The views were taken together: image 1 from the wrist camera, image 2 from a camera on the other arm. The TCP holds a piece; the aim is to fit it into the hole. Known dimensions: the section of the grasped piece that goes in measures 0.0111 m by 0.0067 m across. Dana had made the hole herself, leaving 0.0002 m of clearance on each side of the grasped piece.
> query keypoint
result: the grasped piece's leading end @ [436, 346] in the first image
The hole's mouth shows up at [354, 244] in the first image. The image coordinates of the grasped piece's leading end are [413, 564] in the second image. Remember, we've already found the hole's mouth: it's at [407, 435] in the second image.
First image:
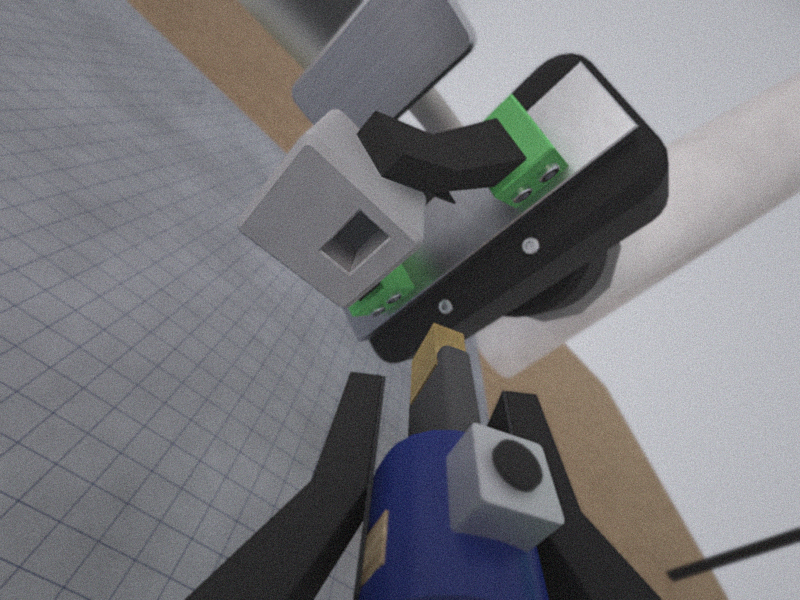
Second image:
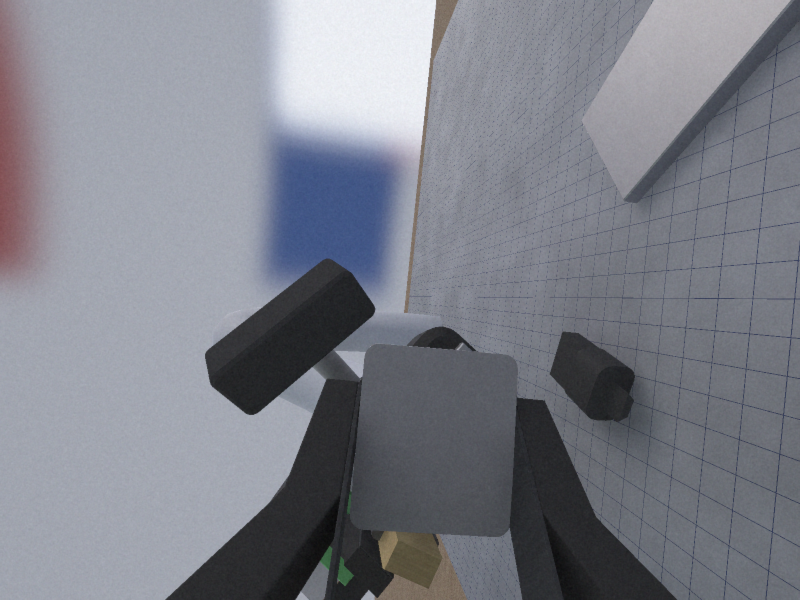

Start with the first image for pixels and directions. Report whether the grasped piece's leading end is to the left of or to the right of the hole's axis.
Right

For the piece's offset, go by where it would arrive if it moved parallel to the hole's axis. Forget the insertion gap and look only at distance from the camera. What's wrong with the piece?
Too far from the camera.

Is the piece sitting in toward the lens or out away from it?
out

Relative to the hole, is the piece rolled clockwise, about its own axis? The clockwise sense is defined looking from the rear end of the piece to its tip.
No

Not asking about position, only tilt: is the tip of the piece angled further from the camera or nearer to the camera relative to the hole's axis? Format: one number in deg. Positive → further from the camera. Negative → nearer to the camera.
5.3

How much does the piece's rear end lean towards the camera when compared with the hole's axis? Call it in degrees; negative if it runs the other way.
5.3

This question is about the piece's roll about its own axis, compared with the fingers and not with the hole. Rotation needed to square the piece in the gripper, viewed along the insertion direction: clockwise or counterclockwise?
Counterclockwise

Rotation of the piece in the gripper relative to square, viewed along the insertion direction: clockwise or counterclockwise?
Clockwise

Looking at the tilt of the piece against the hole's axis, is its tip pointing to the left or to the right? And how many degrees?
Left, 1.1 degrees
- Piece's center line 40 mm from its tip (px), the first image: [446, 552]
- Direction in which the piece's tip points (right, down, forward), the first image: [0.05, -0.53, 0.85]
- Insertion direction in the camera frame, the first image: [0.08, -0.60, 0.80]
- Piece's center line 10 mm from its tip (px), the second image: [405, 538]
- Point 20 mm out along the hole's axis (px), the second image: [400, 416]
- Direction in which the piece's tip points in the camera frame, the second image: [0.15, -0.06, -0.99]
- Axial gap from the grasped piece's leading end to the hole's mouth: 3.5 mm
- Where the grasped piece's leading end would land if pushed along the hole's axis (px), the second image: [415, 574]
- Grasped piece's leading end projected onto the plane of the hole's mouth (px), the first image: [436, 335]
